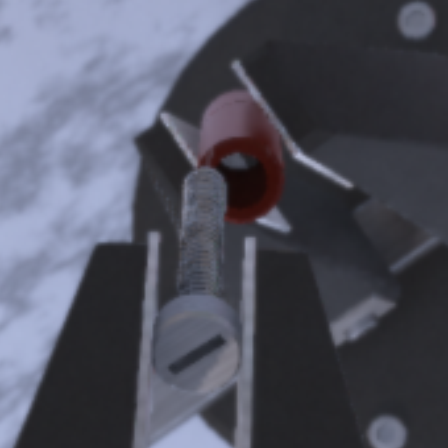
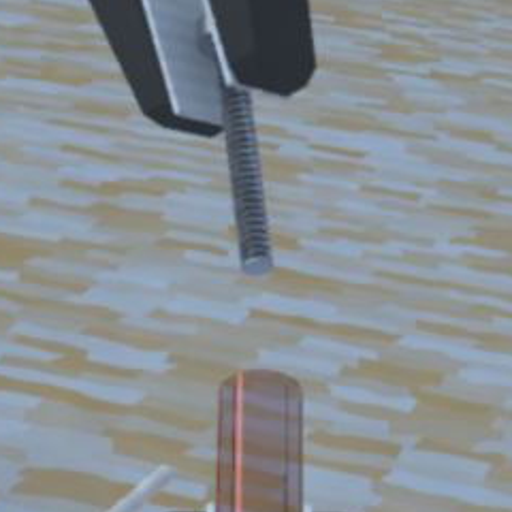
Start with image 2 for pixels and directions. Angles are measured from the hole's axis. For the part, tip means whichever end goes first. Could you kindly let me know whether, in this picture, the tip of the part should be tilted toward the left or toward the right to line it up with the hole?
The tip should be tilted toward the left.
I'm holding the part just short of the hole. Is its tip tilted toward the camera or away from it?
Away from the camera.
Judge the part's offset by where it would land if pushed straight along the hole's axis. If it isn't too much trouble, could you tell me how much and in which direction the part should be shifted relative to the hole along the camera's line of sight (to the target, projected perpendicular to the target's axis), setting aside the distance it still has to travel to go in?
4 mm toward the camera
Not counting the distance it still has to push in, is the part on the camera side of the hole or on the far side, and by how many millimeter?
On the far side, 4 mm.
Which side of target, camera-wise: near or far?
Far.
